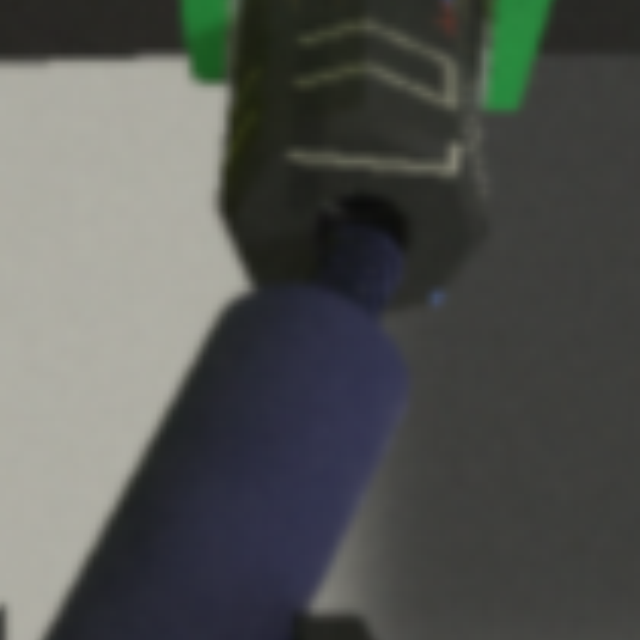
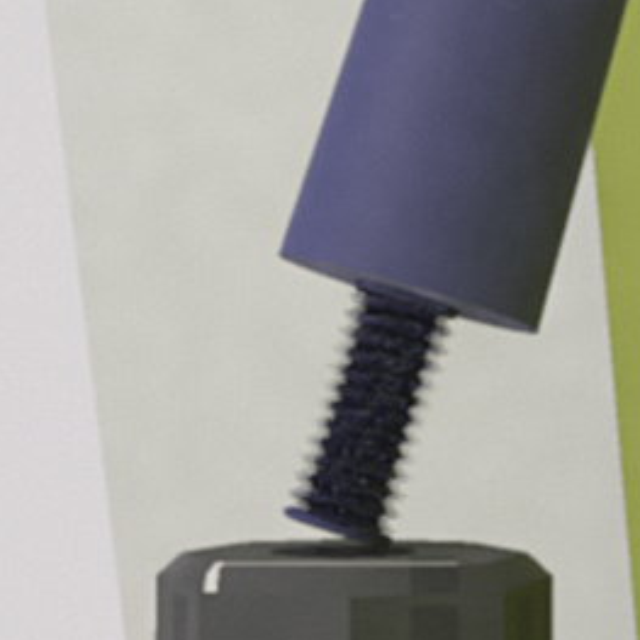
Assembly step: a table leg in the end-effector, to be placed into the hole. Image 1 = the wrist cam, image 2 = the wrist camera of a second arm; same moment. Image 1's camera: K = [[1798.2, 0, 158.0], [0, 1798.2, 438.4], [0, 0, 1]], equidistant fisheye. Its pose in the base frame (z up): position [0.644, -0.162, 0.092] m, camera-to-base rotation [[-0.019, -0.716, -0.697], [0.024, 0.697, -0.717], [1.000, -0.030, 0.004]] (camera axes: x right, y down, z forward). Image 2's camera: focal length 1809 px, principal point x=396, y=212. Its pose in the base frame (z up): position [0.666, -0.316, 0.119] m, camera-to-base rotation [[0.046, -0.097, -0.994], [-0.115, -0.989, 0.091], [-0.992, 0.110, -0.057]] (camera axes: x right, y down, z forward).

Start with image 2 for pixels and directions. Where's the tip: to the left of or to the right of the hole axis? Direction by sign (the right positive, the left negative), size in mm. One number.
-0.7
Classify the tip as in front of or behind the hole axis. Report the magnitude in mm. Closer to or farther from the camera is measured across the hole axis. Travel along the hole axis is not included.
2.5 mm behind
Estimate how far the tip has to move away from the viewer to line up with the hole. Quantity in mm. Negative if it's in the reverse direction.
-2.5
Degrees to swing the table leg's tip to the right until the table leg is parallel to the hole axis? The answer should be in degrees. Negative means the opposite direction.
17
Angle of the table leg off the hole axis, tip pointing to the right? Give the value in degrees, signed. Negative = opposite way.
-17
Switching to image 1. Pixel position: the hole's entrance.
x=360, y=233
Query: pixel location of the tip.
x=364, y=257
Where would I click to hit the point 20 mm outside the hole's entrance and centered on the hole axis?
x=359, y=344
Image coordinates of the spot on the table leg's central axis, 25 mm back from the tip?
x=296, y=391
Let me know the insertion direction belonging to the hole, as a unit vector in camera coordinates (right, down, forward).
[0.09, -0.70, 0.71]
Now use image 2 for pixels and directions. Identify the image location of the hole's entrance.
x=343, y=551
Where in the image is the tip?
x=336, y=531
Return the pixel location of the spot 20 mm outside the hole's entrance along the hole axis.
x=344, y=311
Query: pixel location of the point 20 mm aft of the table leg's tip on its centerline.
x=404, y=305
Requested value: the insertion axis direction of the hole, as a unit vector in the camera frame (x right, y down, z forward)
[0.00, 1.00, -0.10]
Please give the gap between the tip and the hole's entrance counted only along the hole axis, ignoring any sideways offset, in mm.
1.5
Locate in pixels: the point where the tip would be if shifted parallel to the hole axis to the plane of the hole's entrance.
x=336, y=548
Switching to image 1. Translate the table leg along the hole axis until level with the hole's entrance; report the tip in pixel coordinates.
x=364, y=250
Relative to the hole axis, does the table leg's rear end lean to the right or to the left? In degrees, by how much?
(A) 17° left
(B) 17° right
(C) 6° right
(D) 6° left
A
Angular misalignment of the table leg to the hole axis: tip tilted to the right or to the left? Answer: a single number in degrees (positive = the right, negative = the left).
17
